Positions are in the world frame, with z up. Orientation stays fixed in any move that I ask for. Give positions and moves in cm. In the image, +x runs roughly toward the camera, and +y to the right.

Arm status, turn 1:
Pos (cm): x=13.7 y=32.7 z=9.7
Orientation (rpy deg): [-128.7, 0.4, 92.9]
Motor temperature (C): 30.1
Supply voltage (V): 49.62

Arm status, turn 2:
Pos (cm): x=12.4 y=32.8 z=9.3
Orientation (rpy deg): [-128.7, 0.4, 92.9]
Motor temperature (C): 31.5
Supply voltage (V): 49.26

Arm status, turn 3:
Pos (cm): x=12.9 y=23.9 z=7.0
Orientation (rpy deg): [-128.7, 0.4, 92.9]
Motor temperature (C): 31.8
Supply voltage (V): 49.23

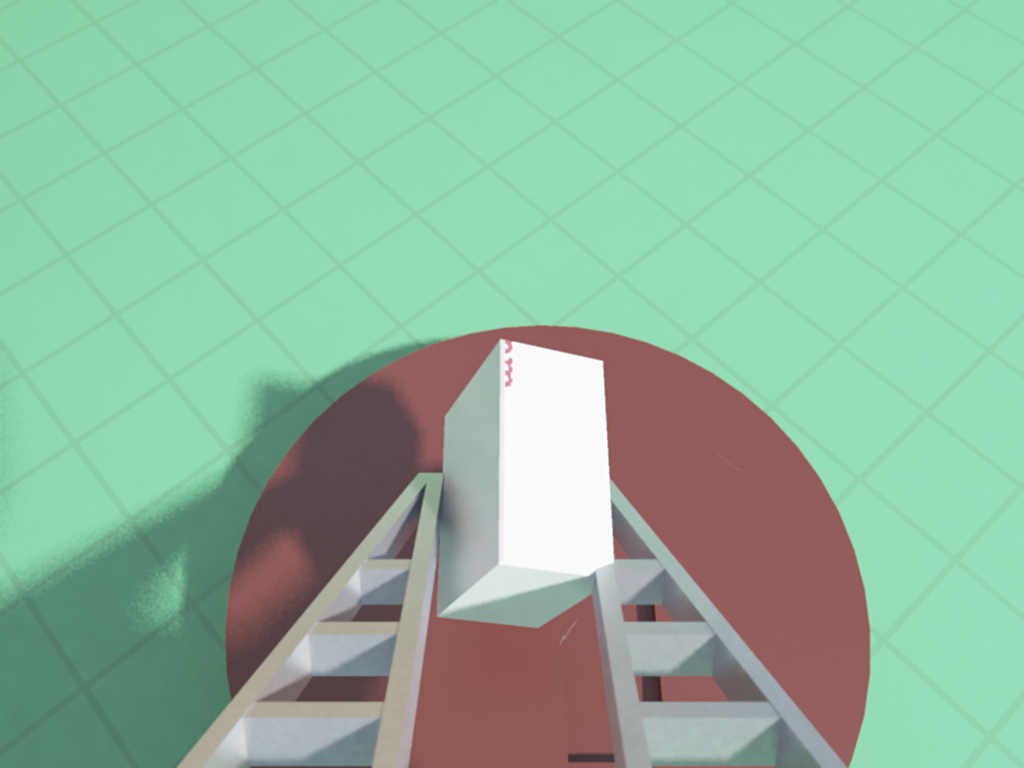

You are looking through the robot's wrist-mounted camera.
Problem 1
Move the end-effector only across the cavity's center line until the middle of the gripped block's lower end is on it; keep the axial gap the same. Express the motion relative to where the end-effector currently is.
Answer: x=1.4 y=2.4 z=0.0
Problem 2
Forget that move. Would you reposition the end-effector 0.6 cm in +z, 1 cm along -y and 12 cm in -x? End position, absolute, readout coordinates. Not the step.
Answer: x=0.9 y=22.9 z=7.6
